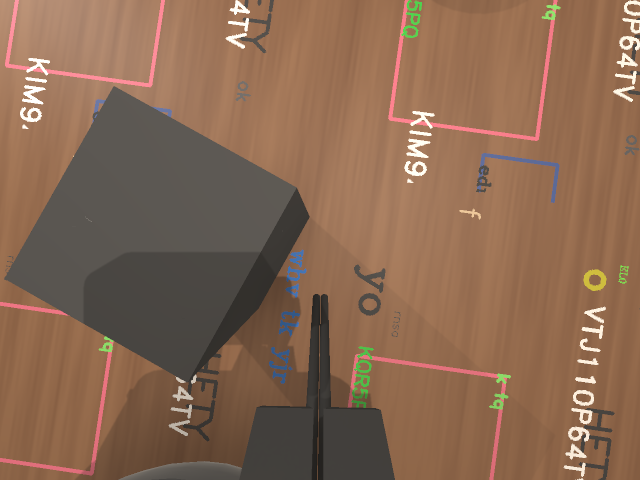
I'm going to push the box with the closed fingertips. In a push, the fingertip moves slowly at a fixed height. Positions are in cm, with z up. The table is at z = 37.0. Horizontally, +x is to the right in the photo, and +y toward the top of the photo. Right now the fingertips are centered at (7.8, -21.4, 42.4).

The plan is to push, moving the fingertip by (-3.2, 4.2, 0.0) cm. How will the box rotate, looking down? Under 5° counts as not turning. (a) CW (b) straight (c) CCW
c

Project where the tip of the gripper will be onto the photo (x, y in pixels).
(246, 207)

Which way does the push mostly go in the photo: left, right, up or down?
up
